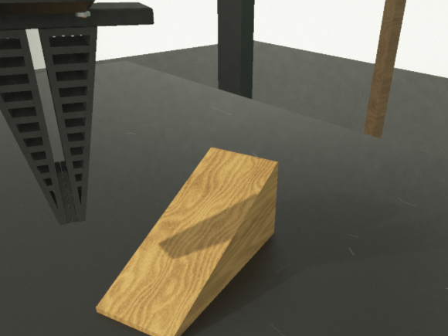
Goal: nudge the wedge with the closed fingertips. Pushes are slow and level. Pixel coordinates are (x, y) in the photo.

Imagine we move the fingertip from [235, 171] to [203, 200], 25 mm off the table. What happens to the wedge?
It slides, and turns counterclockwise by about 15° (seen from above).
